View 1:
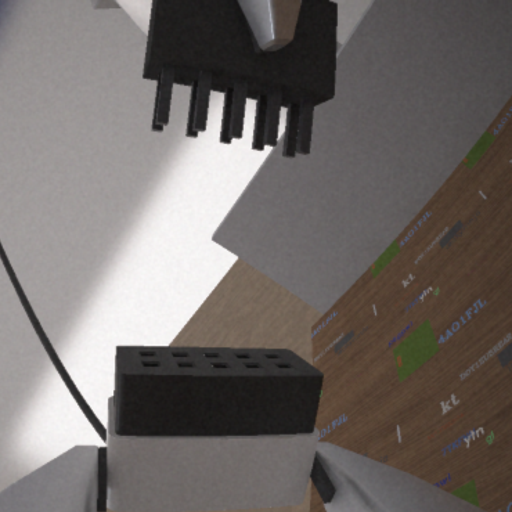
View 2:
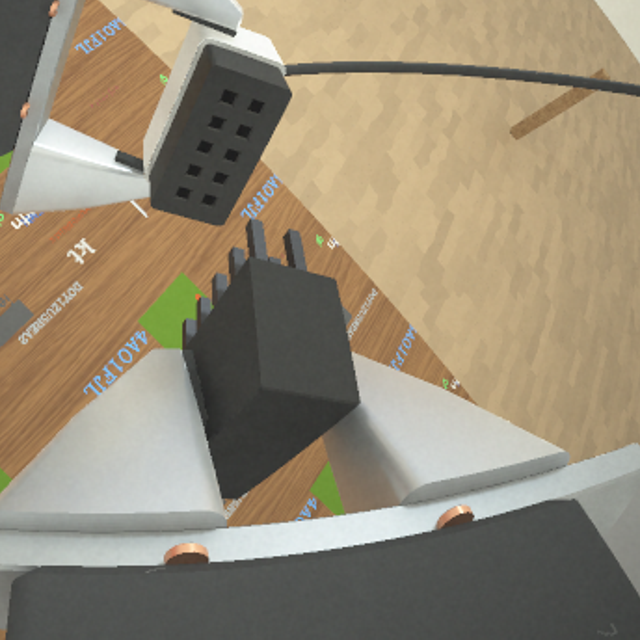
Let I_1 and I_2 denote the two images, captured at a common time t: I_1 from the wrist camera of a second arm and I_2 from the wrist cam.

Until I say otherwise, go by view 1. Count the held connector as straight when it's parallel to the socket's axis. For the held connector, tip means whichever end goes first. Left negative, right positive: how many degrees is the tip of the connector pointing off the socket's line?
-6°

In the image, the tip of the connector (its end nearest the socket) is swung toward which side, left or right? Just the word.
left

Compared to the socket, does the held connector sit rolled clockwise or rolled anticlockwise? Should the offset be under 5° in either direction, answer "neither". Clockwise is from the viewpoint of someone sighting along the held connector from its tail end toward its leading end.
neither

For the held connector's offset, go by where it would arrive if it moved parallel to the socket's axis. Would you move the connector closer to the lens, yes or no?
No

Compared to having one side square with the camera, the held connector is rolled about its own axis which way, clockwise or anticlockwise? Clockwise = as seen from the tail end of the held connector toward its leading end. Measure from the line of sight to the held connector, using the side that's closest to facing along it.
anticlockwise

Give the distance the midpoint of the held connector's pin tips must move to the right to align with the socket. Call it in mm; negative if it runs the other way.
0

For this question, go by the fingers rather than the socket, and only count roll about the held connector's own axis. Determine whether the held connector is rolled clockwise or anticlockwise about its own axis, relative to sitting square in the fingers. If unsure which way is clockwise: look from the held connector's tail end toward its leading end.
clockwise

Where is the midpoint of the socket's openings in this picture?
[216, 360]

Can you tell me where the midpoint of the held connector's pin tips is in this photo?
[230, 140]

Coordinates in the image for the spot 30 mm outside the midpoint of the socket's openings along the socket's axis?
[225, 231]

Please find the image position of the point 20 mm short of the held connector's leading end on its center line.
[238, 58]

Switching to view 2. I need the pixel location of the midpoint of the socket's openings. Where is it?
[218, 152]

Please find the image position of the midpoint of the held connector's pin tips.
[237, 282]

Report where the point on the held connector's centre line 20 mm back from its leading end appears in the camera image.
[243, 364]

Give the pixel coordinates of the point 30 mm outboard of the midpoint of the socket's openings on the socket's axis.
[234, 222]

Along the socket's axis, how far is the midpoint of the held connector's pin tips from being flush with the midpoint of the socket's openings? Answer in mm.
51 mm

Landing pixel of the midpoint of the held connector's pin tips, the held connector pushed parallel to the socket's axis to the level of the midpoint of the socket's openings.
[211, 149]

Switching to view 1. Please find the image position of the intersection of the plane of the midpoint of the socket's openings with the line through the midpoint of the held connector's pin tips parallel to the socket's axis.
[217, 362]
